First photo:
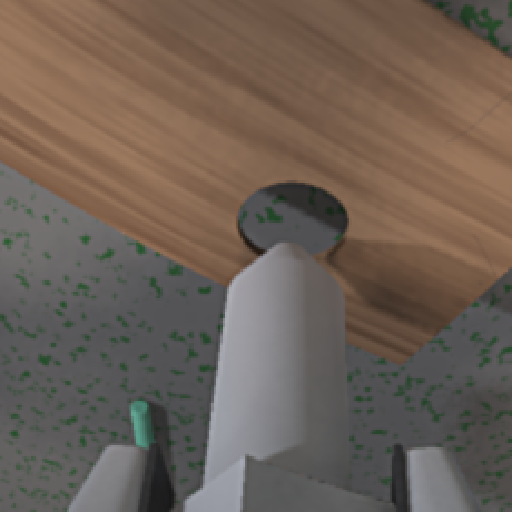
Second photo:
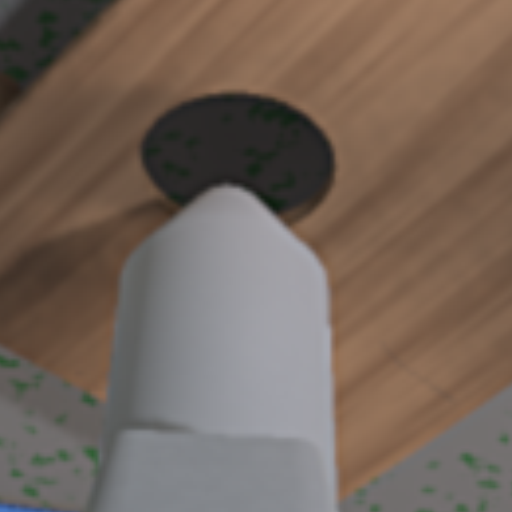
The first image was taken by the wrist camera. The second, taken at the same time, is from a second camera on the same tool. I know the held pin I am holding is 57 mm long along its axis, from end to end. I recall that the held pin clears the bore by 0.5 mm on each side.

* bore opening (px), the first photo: (293, 225)
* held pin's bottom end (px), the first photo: (288, 255)
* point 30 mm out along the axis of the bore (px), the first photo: (285, 405)
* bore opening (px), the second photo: (236, 167)
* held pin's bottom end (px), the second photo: (227, 209)
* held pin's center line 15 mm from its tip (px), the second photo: (221, 362)
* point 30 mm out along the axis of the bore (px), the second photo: (225, 484)
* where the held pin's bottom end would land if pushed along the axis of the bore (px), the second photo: (229, 162)
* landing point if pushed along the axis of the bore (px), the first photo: (289, 228)
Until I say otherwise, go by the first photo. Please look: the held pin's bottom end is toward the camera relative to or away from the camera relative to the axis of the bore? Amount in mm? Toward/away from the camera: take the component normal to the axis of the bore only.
away, 0.6 mm
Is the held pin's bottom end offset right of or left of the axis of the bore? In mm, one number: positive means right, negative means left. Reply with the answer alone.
-0.5
